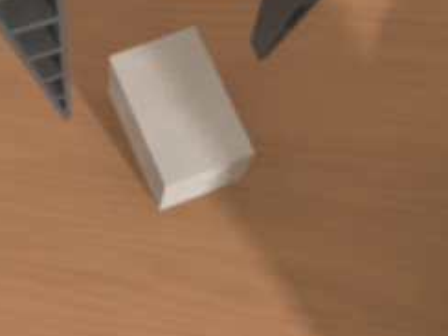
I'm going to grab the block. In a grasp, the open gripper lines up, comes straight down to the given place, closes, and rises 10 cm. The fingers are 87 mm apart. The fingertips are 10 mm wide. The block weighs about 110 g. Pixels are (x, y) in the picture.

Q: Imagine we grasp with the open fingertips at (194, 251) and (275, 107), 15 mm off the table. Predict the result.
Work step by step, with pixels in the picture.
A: Way in: clear.
The fingers overlap it by 22 mm from their tips.
They meet a corner or a slope.
That's too steep for friction to hold.
Answer: It slips out as the fingers close.
